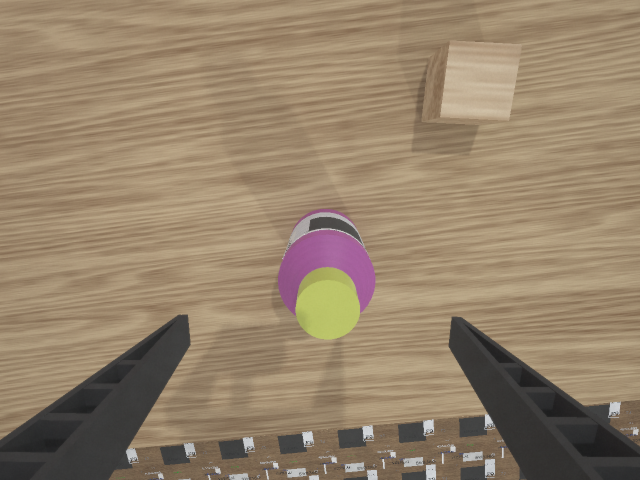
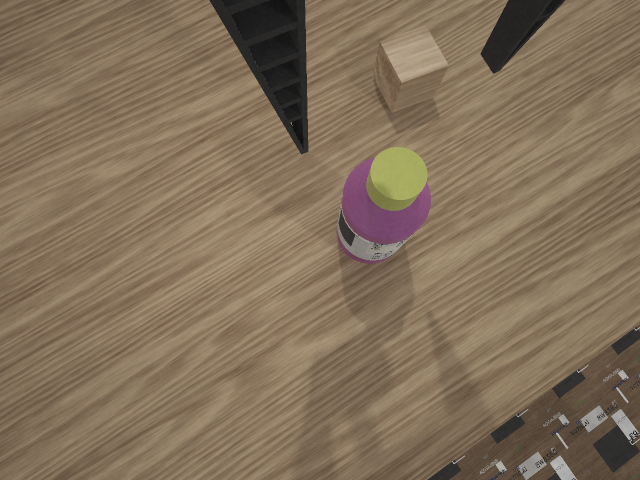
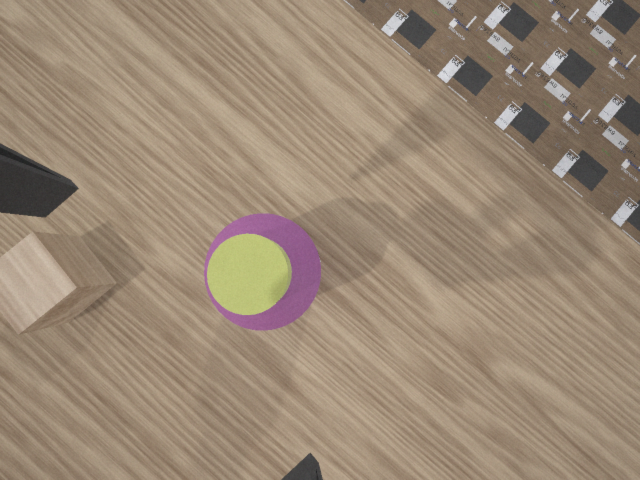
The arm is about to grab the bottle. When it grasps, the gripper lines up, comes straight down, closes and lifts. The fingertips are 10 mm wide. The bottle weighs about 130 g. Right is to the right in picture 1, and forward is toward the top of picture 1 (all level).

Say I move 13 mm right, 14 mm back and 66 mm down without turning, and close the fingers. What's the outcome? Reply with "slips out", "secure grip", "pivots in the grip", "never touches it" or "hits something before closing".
secure grip

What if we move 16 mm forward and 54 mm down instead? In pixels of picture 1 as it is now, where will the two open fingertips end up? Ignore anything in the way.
[229, 236] and [410, 237]

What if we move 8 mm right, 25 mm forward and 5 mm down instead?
[213, 246] and [476, 248]

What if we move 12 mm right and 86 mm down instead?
[267, 250] and [415, 252]

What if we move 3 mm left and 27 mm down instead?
[205, 294] and [416, 296]

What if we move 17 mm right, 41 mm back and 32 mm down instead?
[266, 380] and [455, 382]

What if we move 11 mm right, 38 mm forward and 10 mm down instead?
[225, 202] and [485, 204]
